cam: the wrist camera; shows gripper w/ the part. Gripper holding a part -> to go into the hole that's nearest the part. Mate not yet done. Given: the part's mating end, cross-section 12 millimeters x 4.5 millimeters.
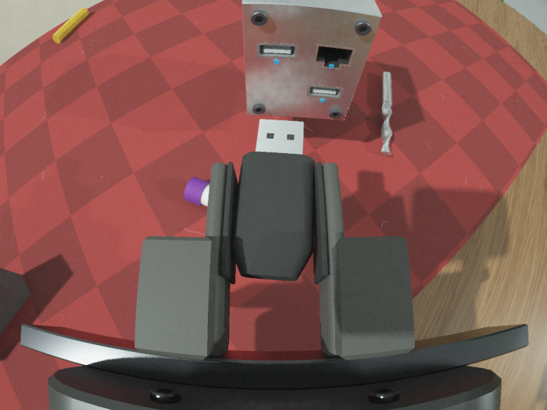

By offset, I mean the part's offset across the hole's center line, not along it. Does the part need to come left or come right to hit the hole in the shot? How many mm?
Left, 1.8 mm

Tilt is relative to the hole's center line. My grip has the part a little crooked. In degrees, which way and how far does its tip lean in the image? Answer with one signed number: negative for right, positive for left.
-3.1°

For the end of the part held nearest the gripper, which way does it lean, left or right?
left

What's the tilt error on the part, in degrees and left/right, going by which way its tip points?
3.1° right
